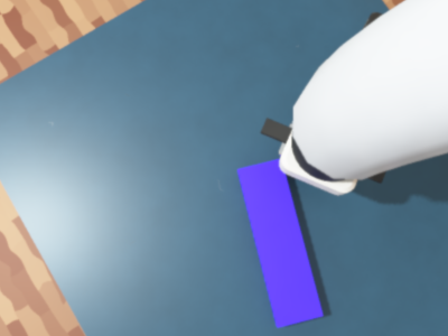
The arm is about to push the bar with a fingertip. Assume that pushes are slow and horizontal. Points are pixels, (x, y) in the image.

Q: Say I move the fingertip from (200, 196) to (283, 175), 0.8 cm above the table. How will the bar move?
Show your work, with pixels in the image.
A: In the image, it goes mostly right.
The center of mass is at (278, 240).
The push's line passes above the center of mass.
Pushing right, above the center of mass, turns it clockwise.
Answer: It slides, and turns clockwise by about 35° (seen from above).
